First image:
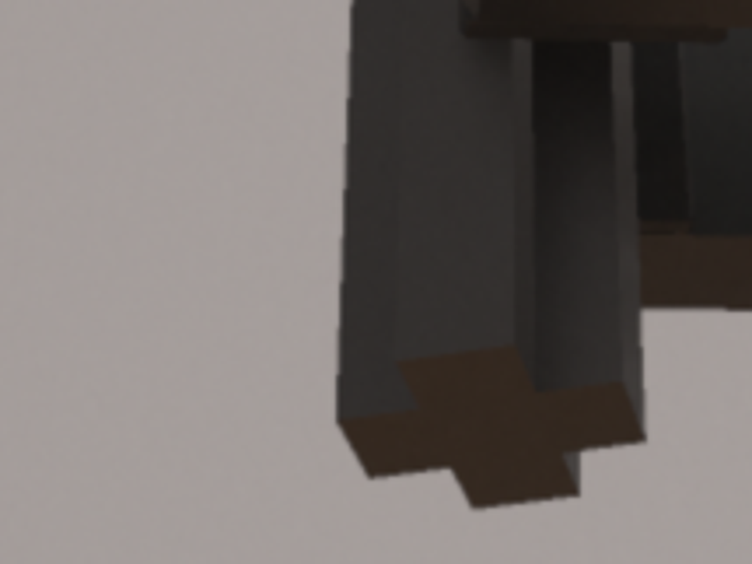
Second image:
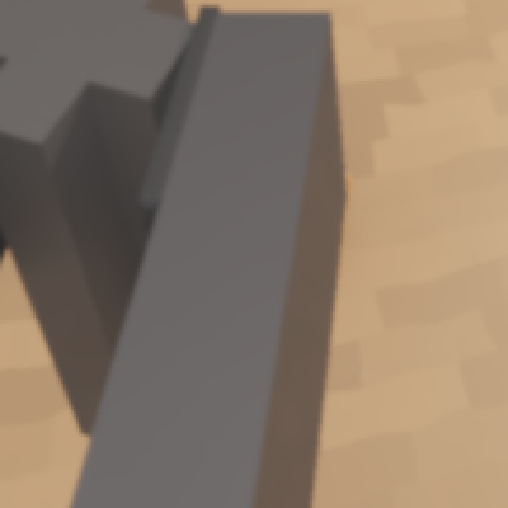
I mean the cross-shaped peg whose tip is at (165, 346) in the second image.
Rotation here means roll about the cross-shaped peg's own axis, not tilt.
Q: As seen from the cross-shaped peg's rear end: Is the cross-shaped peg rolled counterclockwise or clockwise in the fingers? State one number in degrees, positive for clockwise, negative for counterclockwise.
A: +16
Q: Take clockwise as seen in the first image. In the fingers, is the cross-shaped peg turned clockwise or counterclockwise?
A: counterclockwise
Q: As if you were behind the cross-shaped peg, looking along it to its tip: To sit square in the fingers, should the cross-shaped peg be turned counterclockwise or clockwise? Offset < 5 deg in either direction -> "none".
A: counterclockwise
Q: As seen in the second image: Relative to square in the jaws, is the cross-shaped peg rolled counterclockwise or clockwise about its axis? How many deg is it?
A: 16 deg clockwise
